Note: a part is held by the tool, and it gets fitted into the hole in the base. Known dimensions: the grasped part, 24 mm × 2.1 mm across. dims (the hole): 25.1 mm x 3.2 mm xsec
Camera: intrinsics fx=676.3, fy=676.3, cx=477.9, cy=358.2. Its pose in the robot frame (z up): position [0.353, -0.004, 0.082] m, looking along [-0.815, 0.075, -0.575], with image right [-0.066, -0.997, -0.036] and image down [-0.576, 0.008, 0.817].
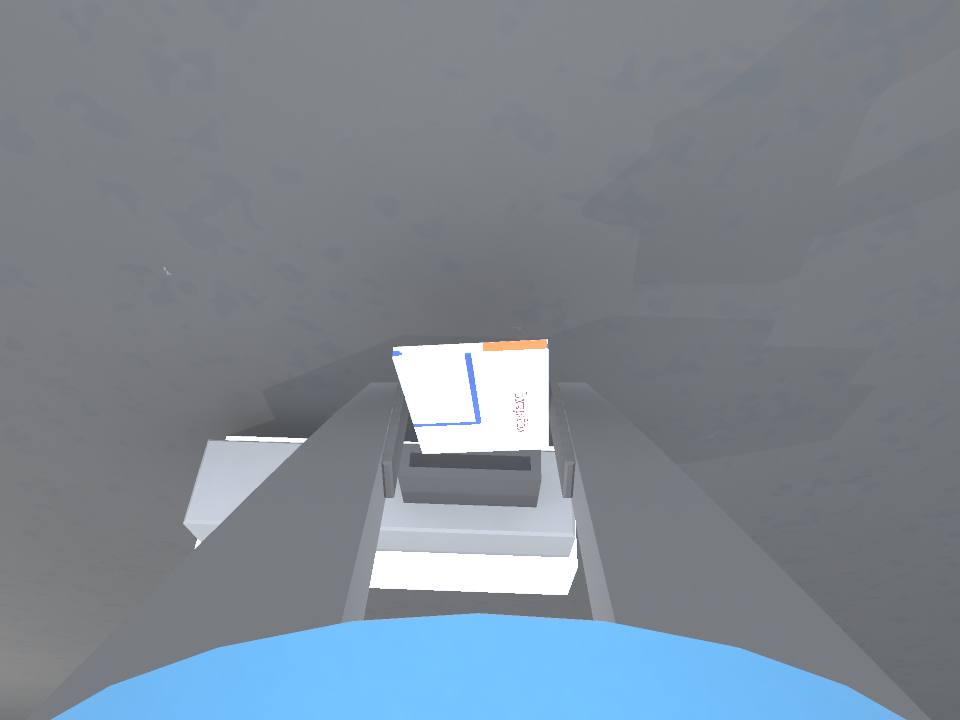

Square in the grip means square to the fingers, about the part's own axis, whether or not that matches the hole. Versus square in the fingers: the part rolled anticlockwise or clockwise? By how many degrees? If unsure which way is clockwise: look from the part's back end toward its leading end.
0 degrees

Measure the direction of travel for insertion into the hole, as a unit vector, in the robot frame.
[-1.00, 0.07, 0.00]

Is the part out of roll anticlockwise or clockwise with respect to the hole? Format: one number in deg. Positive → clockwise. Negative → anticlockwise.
-2

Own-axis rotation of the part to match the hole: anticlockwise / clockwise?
clockwise

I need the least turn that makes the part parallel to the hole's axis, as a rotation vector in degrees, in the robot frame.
[0, 0, -5]

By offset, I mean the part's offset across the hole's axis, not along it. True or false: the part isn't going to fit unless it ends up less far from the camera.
False

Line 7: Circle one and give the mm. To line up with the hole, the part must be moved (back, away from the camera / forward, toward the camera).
Back, away from the camera, 3 mm

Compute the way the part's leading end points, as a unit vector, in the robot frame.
[-1.00, -0.02, 0.01]

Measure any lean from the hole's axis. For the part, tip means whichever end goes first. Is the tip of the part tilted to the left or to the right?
The tip is tilted to the right.

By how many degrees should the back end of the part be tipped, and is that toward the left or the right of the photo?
5°, toward the right.
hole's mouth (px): (470, 461)
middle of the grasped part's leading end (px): (485, 447)
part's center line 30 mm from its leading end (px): (470, 355)
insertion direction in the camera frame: [0.00, 0.58, 0.82]
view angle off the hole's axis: 26 degrees
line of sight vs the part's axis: 29 degrees
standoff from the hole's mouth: 11 mm
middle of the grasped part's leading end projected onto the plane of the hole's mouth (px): (484, 472)
